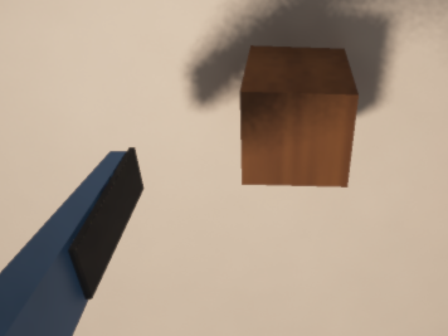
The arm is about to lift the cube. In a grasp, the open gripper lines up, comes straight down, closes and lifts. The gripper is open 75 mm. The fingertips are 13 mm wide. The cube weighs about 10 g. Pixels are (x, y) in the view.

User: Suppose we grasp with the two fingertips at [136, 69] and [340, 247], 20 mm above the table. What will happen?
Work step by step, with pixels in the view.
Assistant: Way in: clear.
The fingers overlap it by 6 mm from their tips.
They only catch its edge, so the first finger pushes it aside.
Answer: A finger catches its edge, and pushes it aside.
